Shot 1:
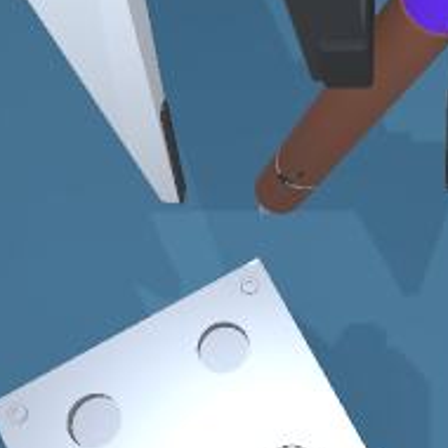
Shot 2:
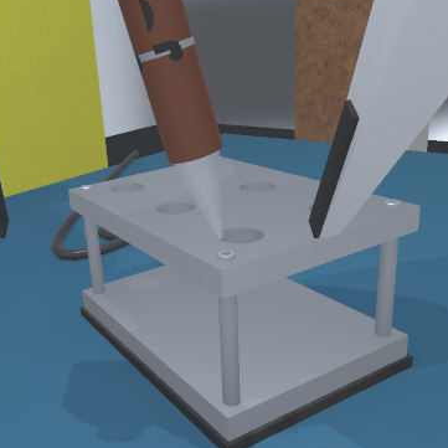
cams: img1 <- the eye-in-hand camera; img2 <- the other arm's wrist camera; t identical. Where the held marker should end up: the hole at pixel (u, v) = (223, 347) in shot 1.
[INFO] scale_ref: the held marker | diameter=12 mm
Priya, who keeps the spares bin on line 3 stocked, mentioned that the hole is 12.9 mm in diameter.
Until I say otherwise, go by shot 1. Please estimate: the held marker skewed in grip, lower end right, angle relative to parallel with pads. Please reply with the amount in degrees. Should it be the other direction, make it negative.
-20

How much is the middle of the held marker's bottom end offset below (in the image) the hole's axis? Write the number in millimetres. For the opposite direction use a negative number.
-32

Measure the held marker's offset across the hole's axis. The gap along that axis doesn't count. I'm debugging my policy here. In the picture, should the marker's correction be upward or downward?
Downward
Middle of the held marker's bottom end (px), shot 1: (261, 211)
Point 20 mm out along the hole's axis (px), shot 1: (219, 334)
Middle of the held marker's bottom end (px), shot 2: (220, 237)
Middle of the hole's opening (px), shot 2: (240, 235)
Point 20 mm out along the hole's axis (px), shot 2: (238, 166)
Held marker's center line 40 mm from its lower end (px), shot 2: (167, 59)
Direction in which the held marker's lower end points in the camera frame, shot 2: [0.31, 0.89, 0.33]
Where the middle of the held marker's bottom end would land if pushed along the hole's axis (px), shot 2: (222, 286)
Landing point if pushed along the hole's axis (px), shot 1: (262, 224)
